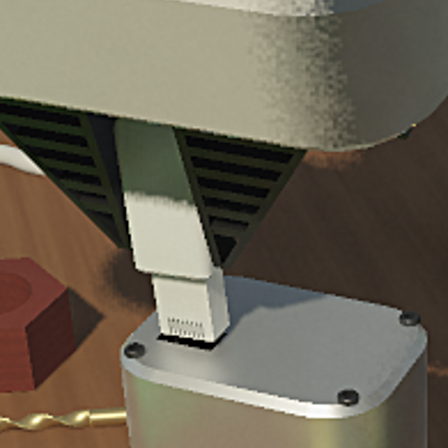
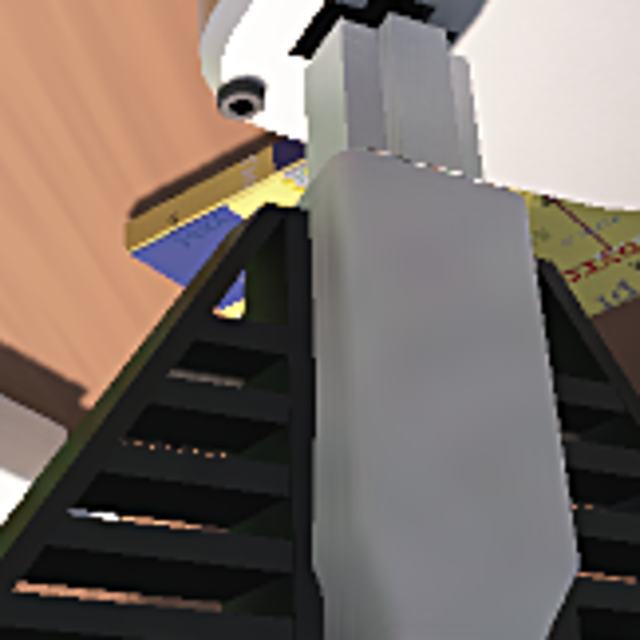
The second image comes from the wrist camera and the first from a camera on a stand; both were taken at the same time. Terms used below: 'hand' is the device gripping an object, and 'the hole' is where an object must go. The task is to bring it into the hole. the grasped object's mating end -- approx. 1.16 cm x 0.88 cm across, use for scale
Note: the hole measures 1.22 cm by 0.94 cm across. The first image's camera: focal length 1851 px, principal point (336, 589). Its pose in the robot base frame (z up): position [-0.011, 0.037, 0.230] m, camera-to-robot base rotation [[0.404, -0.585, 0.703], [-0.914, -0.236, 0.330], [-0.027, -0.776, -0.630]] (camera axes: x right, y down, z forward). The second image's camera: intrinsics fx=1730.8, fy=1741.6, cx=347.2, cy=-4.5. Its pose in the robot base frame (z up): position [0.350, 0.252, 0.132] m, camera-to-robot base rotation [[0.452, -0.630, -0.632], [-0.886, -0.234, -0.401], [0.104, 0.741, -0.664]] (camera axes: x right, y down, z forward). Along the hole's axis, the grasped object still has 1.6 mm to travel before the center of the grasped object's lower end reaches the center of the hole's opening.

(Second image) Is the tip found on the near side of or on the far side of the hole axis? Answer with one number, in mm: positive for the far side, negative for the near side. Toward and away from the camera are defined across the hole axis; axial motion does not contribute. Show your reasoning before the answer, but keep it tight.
The second image: tip at (385, 61), hole at (373, 44)
The first image: tip at (195, 330), hole at (191, 336)
Let g be the gap along the axis, d the offset away from the second image's camera, and s the offset to the right in the second image
s ≈ 0.8 mm
In the second image it looks 1.5 mm out along the axis: 0.77 g + 0.64 d = 1.5
In the first image it looks 1.1 mm out along the axis: 0.86 g - 0.51 d + 0.03 s = 1.1
Solving: g = 1.5 mm, d = 0.5 mm
Answer: 0.5

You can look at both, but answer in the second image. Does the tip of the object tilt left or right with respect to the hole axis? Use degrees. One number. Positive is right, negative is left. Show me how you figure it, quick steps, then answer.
Tip at (385, 61)
30 mm back along its center line: (414, 391)
If it were straight, that would be at (437, 395)
The difference has a component of 22.0 px left
At about 14.5 px/mm, that's 22.0 / 14.5 = 1.5 mm
Its tail end leans asin(1.5 / 30) = 3° that way, so its tip points right
Answer: 3

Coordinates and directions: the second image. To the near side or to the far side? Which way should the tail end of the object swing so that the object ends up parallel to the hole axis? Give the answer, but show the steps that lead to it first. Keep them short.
If it were straight, the object would be seen about 51° from end-on
It's seen about 49° from end-on
Its tail end leans 51 - 49 = 2° to the near side, so its tip points to the far side
Answer: Far side

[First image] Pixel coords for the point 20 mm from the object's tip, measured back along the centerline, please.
(181, 237)

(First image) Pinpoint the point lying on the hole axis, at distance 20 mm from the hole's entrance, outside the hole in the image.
(183, 244)

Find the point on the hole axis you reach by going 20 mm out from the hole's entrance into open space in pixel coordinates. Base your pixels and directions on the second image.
(404, 252)

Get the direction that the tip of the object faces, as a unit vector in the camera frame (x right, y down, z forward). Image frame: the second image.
[-0.05, -0.72, 0.69]

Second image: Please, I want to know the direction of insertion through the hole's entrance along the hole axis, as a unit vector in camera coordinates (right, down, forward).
[-0.10, -0.74, 0.66]

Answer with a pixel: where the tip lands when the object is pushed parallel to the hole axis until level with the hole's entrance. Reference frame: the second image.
(383, 46)

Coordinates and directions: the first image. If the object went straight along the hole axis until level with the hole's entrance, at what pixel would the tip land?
(196, 337)

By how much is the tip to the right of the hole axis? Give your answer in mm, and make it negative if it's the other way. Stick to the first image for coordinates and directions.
0.8

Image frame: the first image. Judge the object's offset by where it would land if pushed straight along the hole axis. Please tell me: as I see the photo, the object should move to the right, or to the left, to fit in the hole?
To the left
